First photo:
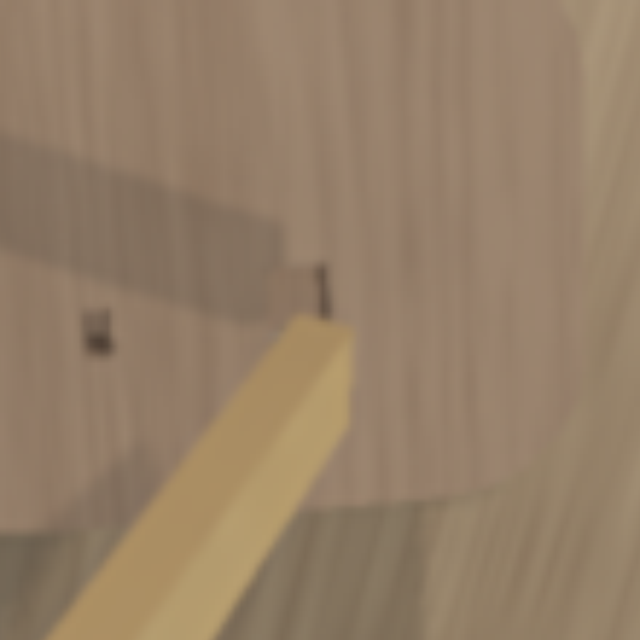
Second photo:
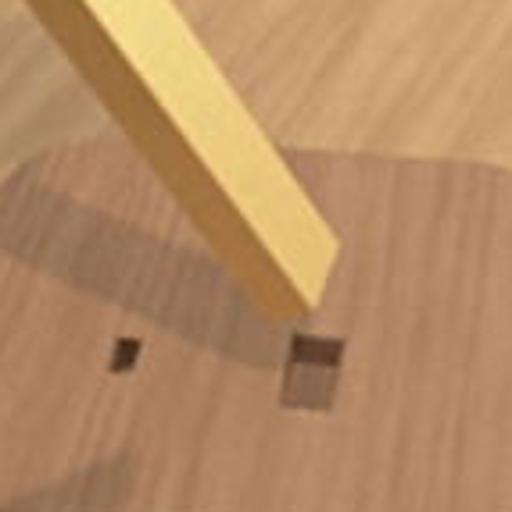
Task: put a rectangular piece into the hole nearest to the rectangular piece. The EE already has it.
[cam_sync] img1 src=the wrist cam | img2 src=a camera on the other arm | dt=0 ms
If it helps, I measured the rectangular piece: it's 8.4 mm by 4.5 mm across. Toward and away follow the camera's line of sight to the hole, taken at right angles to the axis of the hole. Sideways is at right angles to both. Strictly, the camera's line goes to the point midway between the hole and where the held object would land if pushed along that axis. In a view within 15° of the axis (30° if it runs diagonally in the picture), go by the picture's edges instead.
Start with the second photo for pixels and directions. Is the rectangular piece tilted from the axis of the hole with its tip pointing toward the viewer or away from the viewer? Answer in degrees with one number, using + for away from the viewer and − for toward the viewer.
-10

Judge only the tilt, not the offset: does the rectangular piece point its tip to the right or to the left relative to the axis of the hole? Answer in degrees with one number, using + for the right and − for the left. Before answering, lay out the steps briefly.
Tip at (304, 283)
20 mm back along its center line: (170, 99)
If it were straight, that would be at (292, 89)
The difference has a component of 124.5 px to the left
At about 13.34 px/mm, that's 124.5 / 13.34 = 9.3 mm
Its back end leans asin(9.3 / 20) = 28° that way, so its tip points to the right
So: 28
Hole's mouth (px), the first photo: (299, 315)
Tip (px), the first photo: (322, 370)
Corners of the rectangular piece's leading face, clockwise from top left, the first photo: (297, 313), (354, 327), (347, 426), (291, 411)
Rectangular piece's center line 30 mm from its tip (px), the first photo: (174, 581)
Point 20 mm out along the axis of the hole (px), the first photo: (354, 451)
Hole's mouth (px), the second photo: (310, 371)
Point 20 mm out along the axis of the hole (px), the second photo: (299, 198)
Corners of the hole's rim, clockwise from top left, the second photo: (291, 334), (343, 339), (329, 410), (275, 405)
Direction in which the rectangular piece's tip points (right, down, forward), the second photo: [0.48, 0.68, 0.55]
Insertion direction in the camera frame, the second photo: [0.01, 0.69, 0.73]
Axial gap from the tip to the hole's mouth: 10.0 mm
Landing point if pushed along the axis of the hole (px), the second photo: (309, 364)
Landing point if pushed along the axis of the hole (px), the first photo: (296, 307)
